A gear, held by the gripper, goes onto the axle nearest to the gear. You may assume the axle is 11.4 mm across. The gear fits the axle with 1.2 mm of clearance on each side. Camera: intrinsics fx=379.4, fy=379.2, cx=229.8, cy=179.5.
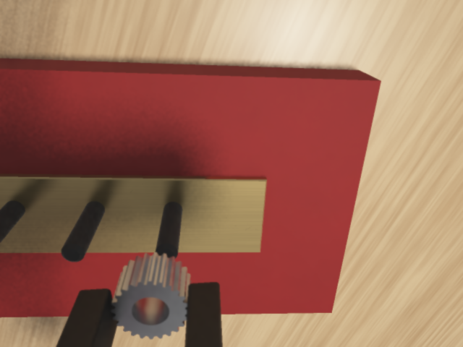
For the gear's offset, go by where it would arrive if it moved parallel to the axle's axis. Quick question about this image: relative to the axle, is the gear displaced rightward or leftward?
It's displaced leftward.
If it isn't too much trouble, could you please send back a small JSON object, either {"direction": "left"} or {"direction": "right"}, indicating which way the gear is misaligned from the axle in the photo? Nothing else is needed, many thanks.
{"direction": "left"}
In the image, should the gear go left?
No
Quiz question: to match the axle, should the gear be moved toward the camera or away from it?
Away from it
